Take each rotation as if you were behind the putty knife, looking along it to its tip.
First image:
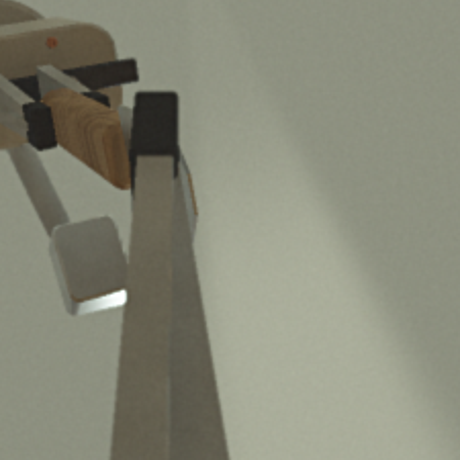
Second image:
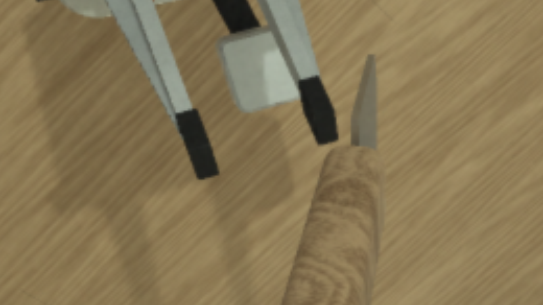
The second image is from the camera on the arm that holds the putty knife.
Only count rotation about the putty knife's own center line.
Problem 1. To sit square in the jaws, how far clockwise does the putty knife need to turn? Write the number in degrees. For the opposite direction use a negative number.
-3

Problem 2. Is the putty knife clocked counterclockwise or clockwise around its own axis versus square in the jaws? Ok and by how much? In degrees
Clockwise, 3°

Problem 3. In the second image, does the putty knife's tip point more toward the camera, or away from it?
Away
